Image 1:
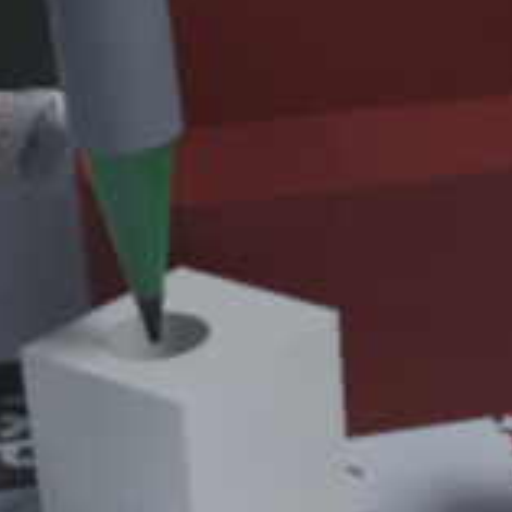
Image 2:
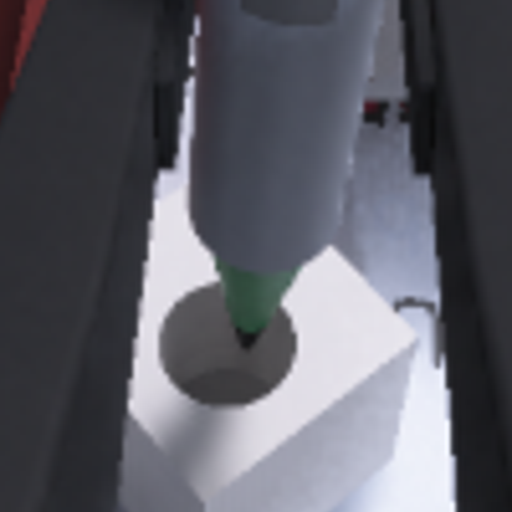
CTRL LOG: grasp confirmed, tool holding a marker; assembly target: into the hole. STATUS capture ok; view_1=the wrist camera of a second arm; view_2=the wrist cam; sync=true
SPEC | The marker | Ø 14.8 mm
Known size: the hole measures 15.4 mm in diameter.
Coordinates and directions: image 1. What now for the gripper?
Swing the marker's tail end 2 deg farther from the camera, pivoting on its leading end. Move the marker 0.002 m farther from the camera. Then push it straight in.
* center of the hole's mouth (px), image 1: x=155, y=336
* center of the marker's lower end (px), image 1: x=155, y=341
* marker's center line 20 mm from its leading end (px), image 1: x=136, y=210
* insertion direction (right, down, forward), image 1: [0.02, 0.93, 0.36]
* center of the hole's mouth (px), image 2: x=227, y=343
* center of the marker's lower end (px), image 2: x=246, y=344
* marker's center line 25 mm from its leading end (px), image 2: x=260, y=236
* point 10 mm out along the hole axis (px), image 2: x=228, y=299
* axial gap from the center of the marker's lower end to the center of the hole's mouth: 0.000 m
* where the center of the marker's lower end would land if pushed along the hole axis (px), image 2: x=246, y=345
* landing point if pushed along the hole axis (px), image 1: x=155, y=342
